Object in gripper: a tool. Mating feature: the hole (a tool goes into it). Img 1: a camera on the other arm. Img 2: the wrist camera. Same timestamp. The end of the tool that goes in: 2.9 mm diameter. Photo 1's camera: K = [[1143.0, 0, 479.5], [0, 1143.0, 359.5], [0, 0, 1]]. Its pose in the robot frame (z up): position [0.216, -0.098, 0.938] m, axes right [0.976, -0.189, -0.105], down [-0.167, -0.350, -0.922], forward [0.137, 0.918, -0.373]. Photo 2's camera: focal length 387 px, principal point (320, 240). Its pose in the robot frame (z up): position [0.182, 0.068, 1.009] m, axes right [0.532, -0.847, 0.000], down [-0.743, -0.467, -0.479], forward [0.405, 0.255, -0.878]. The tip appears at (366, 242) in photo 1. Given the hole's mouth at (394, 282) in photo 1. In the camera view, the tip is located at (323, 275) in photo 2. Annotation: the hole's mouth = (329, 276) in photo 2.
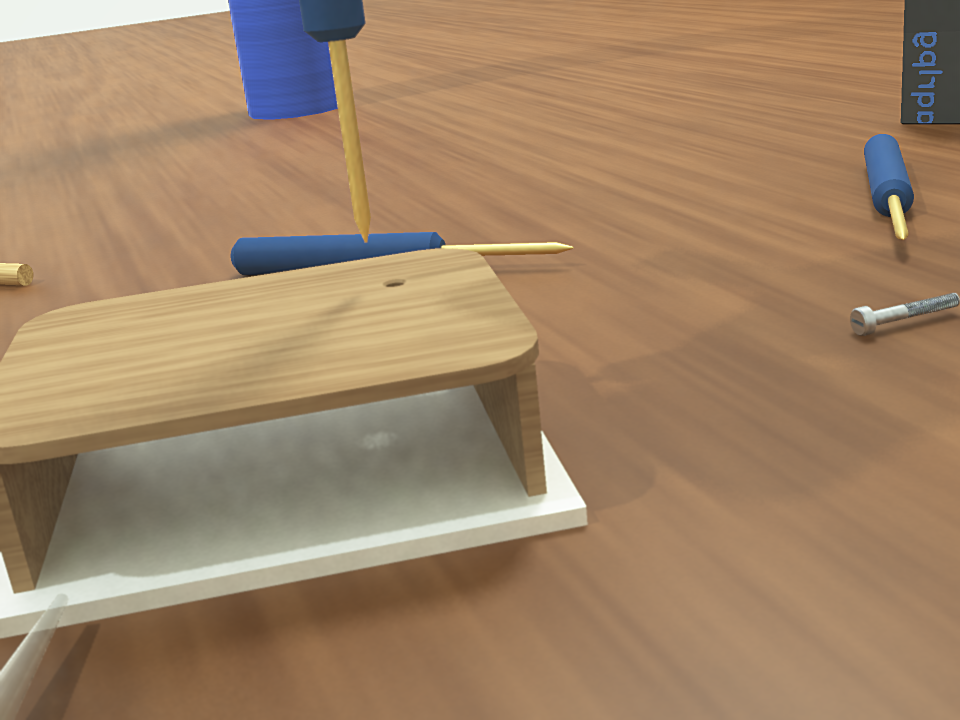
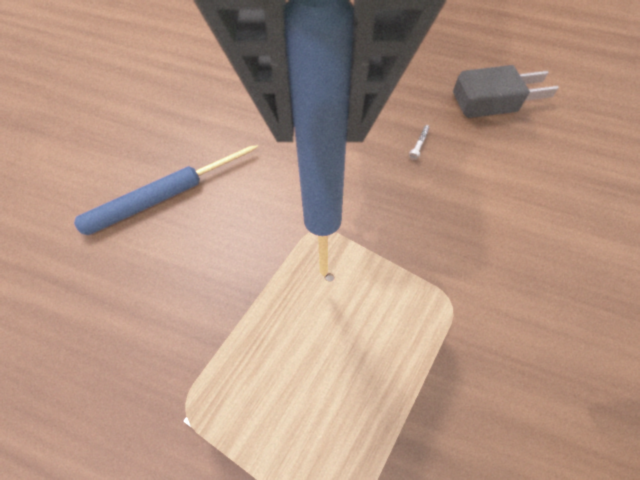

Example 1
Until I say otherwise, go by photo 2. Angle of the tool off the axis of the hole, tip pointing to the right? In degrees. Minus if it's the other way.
+1
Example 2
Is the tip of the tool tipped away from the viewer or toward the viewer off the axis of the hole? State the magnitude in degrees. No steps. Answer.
Toward, 1 deg
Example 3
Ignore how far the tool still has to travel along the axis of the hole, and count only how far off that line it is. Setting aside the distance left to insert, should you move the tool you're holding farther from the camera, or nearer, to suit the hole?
Farther
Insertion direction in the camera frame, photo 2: [0.00, 0.48, 0.88]
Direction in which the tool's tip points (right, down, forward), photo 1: [0.11, 0.93, 0.35]
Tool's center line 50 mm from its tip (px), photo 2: (322, 188)
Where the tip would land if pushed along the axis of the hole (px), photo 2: (323, 284)
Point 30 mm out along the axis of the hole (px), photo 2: (332, 237)
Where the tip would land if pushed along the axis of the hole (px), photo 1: (372, 286)
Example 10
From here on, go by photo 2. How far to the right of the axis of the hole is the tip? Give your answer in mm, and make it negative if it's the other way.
-2
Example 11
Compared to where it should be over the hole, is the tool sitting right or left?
left
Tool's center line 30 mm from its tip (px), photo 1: (340, 66)
